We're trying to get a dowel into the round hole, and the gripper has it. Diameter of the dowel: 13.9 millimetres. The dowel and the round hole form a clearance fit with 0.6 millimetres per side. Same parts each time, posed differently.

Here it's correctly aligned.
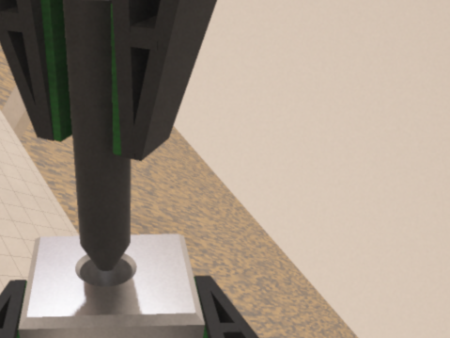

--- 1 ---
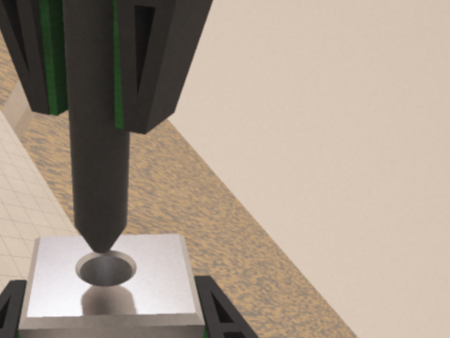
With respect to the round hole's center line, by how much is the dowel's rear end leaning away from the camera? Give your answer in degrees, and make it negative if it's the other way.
-2
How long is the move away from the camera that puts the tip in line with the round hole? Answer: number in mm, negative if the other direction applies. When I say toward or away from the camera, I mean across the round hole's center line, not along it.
1.8
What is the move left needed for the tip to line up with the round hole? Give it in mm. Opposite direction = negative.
-1.2
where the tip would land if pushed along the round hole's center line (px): [101, 271]
